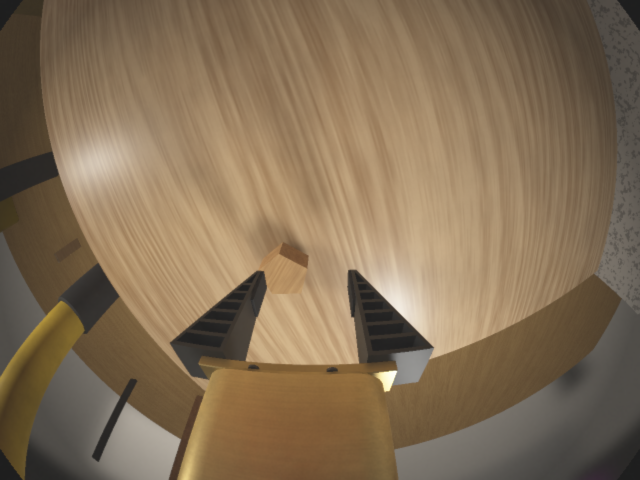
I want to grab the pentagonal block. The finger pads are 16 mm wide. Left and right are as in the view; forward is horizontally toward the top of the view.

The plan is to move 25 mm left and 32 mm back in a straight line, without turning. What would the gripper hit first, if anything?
Nothing
